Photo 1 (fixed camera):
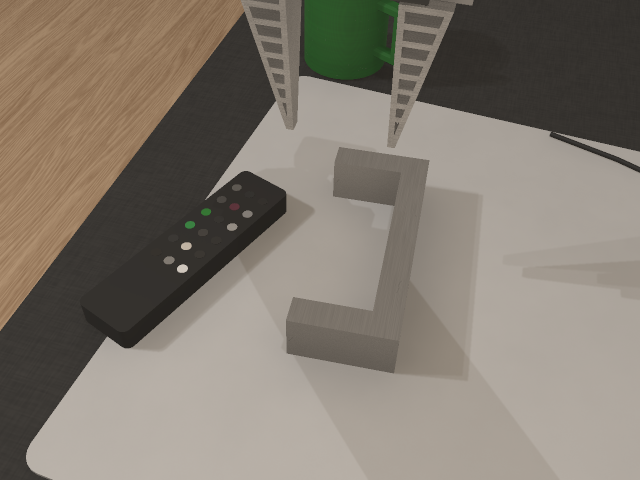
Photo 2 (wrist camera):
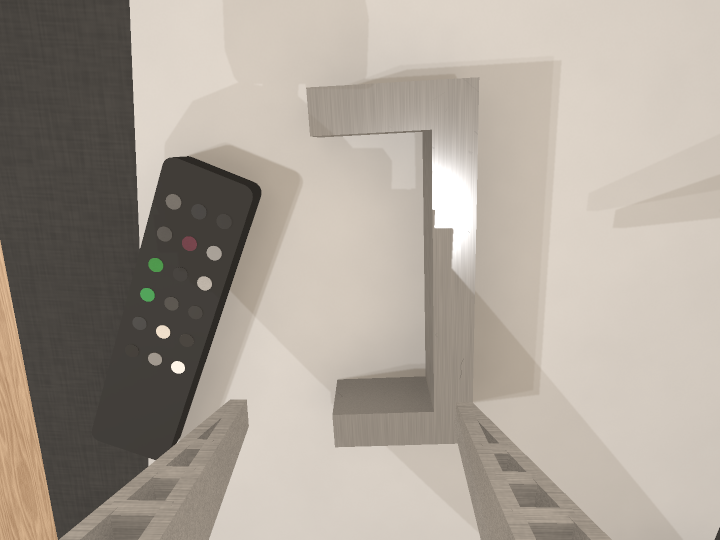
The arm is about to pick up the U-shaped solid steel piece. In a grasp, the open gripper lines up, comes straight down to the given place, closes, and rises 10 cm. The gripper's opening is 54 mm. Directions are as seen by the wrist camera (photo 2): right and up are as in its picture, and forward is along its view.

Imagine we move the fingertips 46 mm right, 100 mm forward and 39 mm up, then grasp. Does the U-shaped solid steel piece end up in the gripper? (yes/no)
yes

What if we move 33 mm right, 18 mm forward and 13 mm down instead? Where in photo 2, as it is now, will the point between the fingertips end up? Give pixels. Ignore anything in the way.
(461, 439)

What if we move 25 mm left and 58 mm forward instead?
(290, 365)
